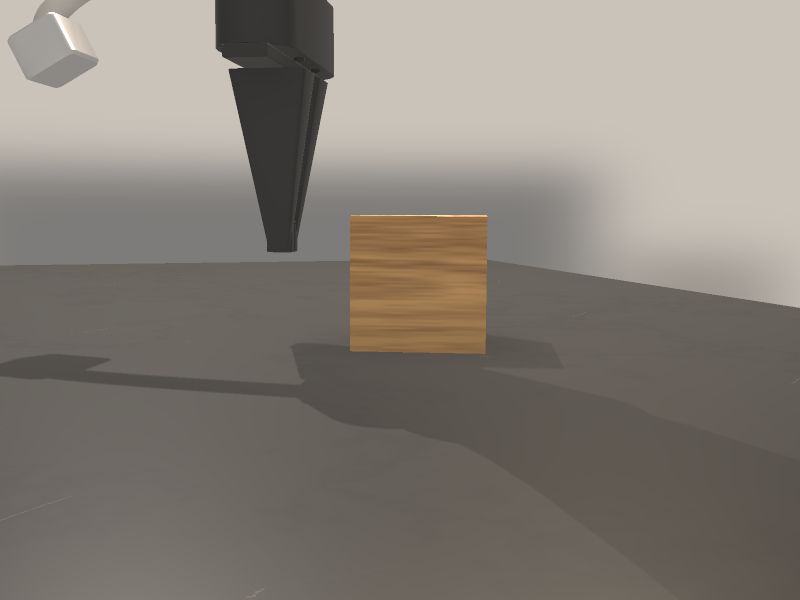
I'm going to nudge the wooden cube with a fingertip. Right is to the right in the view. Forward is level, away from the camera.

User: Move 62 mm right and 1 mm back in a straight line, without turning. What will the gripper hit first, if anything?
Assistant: The wooden cube
